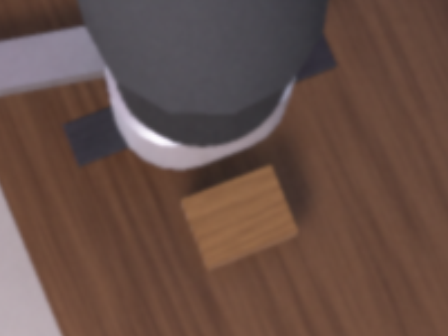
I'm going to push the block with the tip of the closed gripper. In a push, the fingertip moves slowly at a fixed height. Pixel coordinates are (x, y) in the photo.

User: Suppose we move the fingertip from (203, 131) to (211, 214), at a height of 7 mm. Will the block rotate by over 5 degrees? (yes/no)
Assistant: yes

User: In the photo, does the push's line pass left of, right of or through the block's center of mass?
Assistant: Left of it

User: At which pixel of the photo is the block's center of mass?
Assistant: (239, 218)

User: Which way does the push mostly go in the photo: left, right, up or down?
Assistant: down
